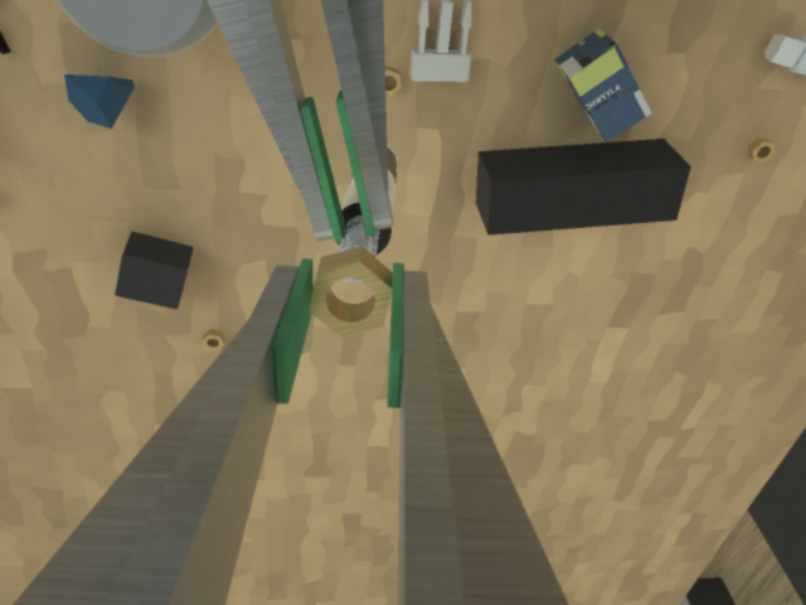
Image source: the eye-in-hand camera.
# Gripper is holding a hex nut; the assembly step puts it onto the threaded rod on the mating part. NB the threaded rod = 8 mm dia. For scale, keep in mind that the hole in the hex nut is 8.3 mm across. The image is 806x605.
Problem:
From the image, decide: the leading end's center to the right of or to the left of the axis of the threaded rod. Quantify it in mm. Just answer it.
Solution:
right, 0.6 mm
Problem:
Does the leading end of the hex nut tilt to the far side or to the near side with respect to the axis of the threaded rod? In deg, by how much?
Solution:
near side, 6°
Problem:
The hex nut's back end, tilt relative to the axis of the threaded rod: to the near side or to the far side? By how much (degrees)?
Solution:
far side, 6°
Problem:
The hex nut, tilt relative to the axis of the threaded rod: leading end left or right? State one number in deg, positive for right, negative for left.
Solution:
-2
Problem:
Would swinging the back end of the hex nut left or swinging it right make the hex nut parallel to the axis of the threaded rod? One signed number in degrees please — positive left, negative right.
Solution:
2
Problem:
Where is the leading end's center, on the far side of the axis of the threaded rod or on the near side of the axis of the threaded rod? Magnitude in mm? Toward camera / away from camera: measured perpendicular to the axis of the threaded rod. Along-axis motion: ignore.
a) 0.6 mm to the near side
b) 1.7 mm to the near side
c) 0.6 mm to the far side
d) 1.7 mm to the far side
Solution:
b
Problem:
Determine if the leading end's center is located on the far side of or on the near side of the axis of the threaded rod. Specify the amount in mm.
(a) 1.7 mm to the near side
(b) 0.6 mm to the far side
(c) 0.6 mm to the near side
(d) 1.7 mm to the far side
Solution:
a
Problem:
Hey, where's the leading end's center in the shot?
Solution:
[353, 283]
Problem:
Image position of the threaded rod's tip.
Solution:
[354, 265]
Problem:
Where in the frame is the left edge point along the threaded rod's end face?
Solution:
[335, 260]
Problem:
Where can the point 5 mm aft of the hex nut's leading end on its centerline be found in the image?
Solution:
[351, 296]
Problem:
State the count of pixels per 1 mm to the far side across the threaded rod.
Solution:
4.8
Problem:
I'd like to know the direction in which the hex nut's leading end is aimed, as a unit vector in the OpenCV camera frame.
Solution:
[0.00, -0.46, 0.89]
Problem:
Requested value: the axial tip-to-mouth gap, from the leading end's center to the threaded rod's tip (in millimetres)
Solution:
15.0 mm
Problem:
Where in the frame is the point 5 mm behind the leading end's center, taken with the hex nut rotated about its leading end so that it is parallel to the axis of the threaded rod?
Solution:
[351, 292]
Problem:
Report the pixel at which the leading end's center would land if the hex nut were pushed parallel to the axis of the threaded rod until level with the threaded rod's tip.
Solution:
[359, 257]
